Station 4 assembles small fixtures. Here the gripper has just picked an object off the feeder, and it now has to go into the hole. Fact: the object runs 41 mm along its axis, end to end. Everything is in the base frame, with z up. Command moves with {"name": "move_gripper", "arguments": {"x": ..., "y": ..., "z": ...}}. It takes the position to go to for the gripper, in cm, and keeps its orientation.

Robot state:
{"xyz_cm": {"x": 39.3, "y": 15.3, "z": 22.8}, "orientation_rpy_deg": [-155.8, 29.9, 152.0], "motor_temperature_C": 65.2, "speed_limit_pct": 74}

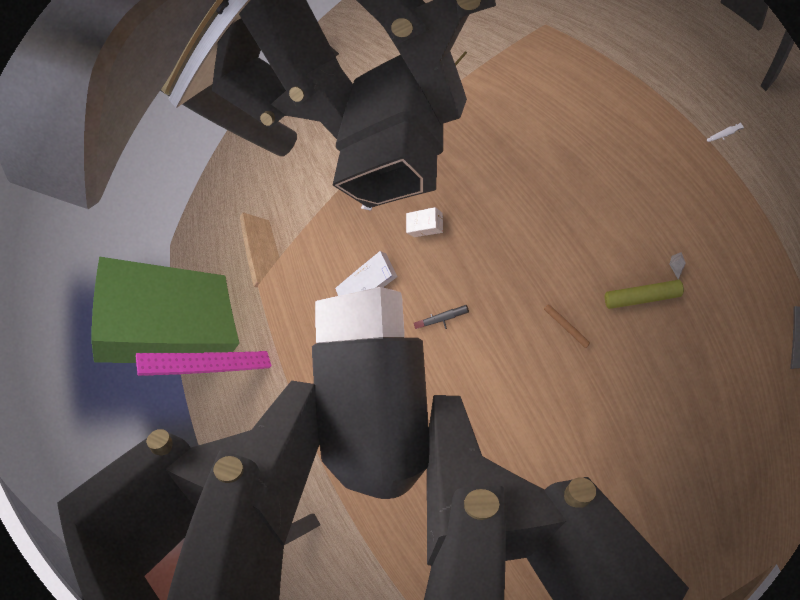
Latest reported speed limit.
74%
